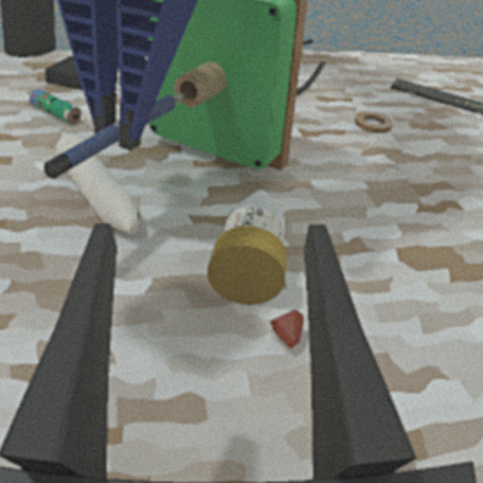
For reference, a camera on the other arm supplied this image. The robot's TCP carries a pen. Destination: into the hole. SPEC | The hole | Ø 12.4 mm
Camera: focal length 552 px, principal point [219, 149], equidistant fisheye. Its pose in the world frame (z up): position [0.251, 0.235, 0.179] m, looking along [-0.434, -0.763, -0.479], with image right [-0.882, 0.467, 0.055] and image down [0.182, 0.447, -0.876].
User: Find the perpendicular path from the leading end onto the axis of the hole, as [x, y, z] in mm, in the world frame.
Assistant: [0.0, 0.1, 0.7]

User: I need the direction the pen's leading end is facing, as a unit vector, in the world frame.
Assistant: [-0.86, -0.52, 0.00]

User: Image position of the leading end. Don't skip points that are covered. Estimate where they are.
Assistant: [185, 93]

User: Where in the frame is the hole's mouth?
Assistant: [188, 91]

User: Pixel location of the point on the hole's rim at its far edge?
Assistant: [181, 95]

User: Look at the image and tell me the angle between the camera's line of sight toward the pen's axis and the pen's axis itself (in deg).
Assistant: 39.8°

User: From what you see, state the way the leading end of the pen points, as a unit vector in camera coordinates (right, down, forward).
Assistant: [0.51, -0.39, 0.76]

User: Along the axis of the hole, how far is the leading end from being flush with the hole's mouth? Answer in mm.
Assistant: 2.5 mm

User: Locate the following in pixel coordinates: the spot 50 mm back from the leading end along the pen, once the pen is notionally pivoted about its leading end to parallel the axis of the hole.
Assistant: [128, 125]

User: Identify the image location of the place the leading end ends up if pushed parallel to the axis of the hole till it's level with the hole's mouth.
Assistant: [188, 92]

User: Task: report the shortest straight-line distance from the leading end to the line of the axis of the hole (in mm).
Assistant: 0.7 mm
